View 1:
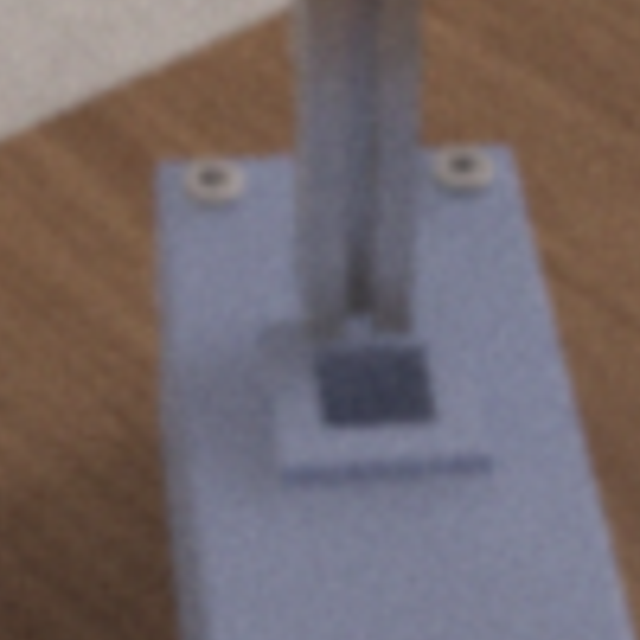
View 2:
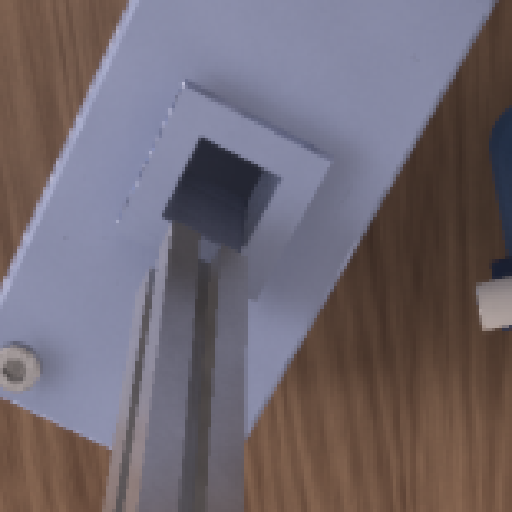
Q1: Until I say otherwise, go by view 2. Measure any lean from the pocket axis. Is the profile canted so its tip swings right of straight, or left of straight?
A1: Left

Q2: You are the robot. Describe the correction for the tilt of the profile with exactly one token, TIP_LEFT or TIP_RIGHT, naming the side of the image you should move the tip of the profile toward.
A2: TIP_RIGHT

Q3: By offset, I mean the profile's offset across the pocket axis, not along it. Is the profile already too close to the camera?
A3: No

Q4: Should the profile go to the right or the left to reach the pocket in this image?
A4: The right

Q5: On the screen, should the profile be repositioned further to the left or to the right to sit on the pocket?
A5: It should be repositioned further to the right.

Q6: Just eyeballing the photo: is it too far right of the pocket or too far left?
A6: It's too far left.
